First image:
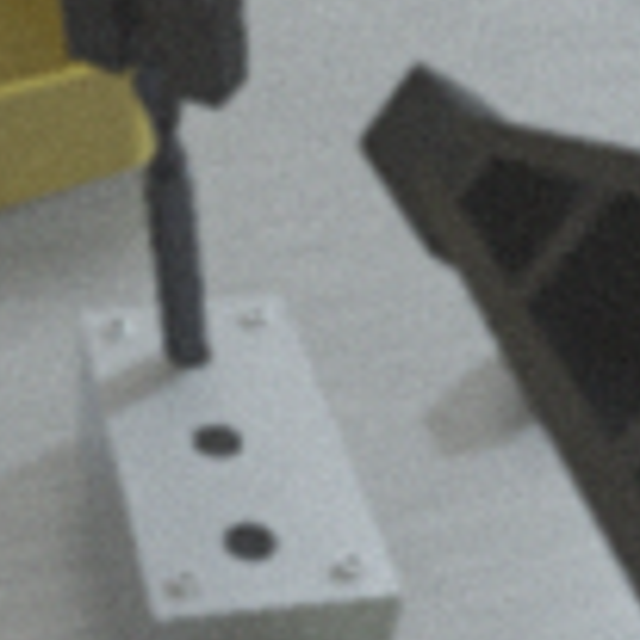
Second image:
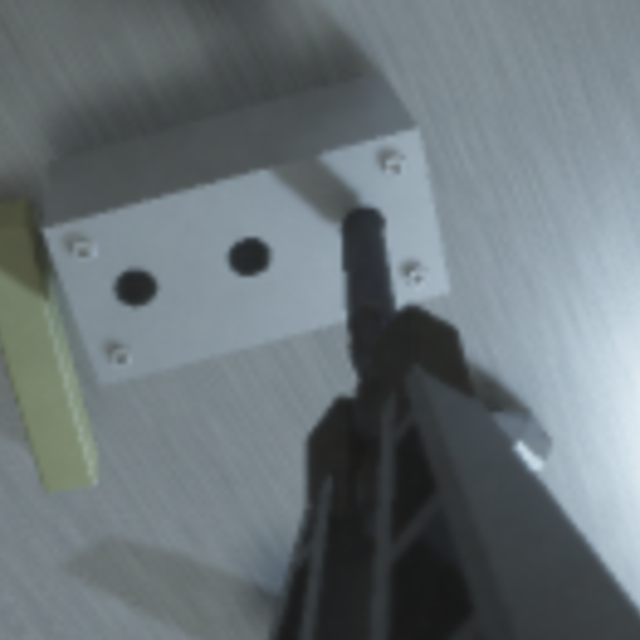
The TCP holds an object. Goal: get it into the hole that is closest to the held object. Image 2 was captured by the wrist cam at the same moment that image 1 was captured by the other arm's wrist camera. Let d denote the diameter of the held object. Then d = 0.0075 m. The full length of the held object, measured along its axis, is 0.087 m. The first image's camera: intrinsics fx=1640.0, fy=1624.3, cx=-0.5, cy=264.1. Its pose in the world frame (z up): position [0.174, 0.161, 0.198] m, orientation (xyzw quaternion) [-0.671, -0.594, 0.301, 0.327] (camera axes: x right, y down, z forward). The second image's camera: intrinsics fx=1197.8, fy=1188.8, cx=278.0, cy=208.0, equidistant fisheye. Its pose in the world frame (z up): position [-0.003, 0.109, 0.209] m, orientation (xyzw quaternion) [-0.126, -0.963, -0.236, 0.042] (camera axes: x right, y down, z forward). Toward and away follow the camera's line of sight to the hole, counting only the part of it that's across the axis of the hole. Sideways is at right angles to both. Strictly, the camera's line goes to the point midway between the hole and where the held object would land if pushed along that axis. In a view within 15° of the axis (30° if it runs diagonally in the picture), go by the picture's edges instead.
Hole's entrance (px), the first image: (189, 353)
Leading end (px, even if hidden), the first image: (186, 347)
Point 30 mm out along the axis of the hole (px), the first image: (200, 200)
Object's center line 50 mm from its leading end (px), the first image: (160, 111)
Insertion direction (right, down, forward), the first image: [0.02, 0.80, 0.61]
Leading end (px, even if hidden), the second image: (361, 228)
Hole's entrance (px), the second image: (364, 226)
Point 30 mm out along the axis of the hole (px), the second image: (403, 315)
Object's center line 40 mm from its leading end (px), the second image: (373, 328)
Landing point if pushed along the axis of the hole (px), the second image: (359, 223)
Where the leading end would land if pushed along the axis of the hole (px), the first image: (185, 356)
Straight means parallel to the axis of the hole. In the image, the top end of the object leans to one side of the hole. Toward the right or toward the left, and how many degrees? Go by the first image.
Toward the left, 6°
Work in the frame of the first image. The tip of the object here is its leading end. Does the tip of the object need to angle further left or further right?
Further left
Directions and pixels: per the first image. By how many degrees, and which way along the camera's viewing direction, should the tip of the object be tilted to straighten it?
10° toward the camera
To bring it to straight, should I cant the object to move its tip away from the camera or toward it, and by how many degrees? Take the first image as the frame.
Tip toward the camera, 10°
